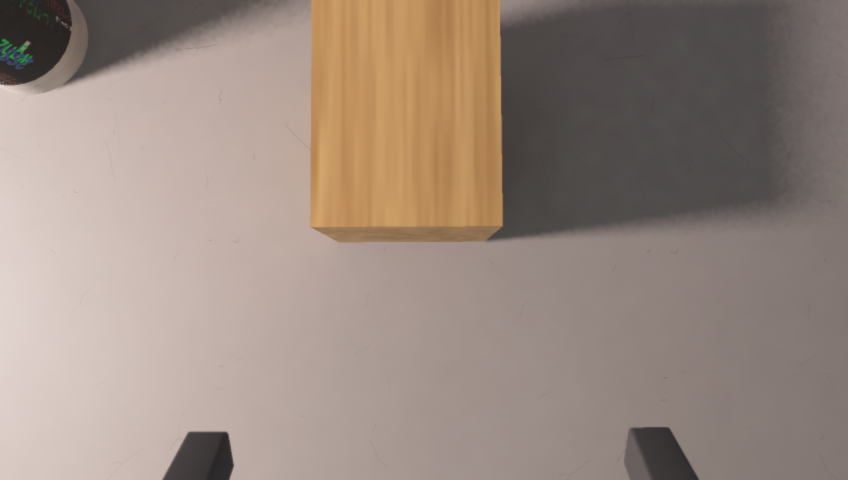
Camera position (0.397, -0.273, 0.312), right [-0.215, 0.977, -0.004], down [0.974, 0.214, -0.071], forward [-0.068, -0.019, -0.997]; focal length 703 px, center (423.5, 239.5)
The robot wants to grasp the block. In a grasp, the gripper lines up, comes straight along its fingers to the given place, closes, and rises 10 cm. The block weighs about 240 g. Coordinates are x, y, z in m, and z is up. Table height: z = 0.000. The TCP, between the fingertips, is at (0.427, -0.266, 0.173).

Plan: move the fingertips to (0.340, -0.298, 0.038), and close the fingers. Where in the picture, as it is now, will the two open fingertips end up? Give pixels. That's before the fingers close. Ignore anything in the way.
(298, 135) and (493, 133)

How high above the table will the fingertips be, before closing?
0.038 m

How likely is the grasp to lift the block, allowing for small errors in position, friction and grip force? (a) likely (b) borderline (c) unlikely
b
